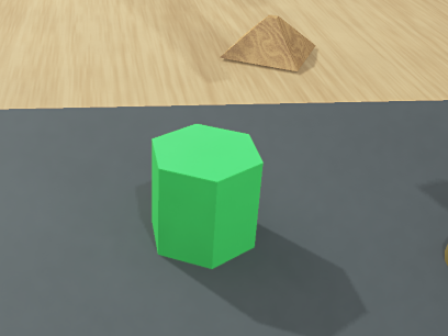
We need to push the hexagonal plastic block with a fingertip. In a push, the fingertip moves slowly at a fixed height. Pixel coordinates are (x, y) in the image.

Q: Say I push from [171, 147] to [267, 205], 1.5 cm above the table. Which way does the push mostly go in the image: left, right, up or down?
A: right

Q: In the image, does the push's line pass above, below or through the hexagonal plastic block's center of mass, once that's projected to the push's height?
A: Above it

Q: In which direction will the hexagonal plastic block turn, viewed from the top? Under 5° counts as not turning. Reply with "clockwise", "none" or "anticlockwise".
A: clockwise
